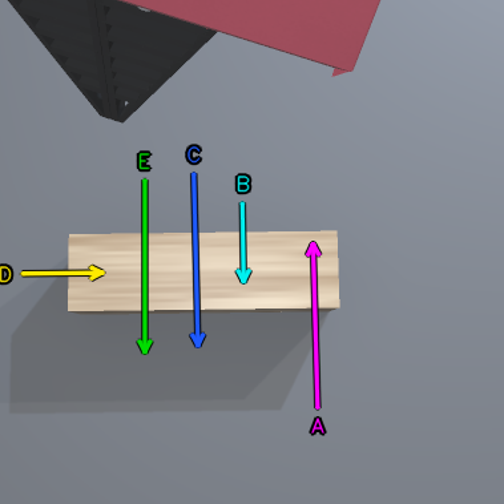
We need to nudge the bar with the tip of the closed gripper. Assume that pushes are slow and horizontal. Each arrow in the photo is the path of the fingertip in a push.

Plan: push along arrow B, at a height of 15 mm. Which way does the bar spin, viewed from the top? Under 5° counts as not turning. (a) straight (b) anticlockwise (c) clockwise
c
